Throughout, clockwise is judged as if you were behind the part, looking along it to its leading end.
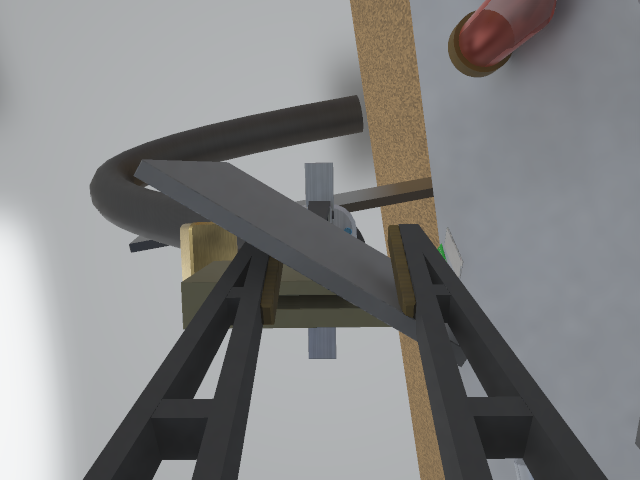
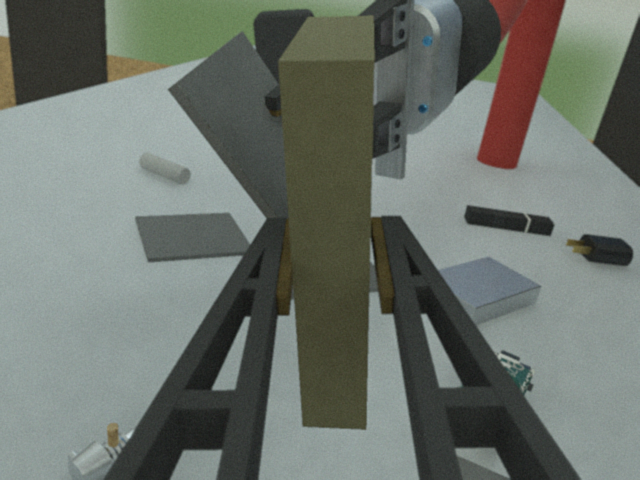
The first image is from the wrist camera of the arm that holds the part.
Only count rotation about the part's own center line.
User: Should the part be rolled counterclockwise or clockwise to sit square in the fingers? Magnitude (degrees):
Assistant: 31.6° counterclockwise
